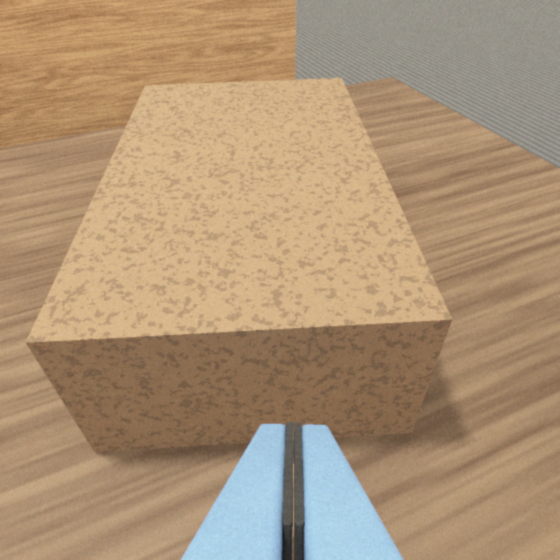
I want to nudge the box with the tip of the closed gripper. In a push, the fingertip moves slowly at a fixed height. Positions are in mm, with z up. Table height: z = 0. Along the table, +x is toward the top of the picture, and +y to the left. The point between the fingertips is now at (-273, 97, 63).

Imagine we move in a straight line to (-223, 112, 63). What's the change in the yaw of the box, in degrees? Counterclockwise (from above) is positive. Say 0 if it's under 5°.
0

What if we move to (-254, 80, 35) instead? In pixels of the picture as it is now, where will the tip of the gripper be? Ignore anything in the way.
(342, 425)

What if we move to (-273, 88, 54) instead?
(326, 452)

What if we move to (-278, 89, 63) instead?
(324, 455)

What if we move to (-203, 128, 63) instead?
(206, 261)
